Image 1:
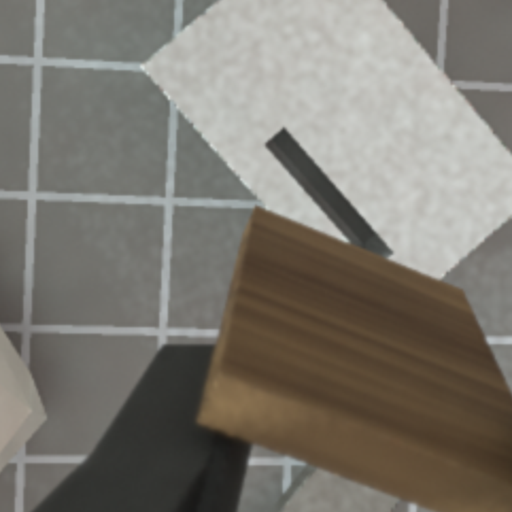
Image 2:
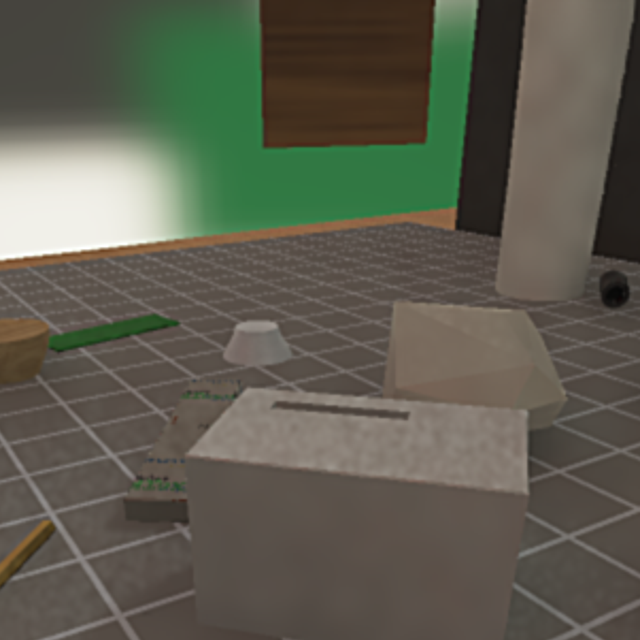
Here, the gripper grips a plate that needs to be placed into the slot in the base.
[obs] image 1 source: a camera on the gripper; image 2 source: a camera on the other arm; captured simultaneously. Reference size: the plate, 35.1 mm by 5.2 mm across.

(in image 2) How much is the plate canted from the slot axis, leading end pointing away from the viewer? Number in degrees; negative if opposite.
-4

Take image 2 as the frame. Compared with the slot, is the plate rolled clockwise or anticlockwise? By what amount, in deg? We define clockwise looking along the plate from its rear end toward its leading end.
26° anticlockwise

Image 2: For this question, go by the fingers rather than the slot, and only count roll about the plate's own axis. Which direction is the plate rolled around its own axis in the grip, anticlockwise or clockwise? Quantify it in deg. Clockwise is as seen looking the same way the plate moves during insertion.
24° clockwise

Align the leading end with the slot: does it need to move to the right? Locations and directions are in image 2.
Yes

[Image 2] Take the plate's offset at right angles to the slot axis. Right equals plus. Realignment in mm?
0.7 mm
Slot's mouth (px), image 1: [329, 199]
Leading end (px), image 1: [353, 262]
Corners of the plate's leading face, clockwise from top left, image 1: [255, 204], [462, 289], [449, 318], [242, 234]
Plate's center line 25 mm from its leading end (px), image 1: [361, 312]
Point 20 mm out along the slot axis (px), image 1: [334, 215]
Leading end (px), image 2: [344, 146]
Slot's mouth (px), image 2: [339, 410]
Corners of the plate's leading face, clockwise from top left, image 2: [262, 148], [266, 148], [426, 143], [418, 144]
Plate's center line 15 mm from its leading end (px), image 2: [346, 64]
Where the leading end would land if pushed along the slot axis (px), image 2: [336, 410]
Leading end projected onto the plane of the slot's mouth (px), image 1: [332, 200]
